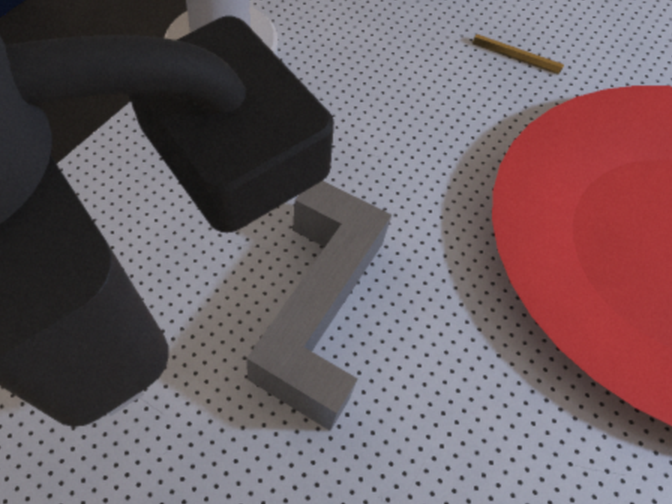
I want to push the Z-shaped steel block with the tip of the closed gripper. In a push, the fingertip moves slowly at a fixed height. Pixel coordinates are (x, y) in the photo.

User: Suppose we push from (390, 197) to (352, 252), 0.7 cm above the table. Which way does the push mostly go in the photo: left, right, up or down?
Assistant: down

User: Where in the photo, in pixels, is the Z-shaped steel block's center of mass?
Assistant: (321, 295)

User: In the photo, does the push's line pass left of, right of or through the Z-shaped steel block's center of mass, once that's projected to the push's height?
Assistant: Through it

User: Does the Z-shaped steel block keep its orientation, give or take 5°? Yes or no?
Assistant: Yes
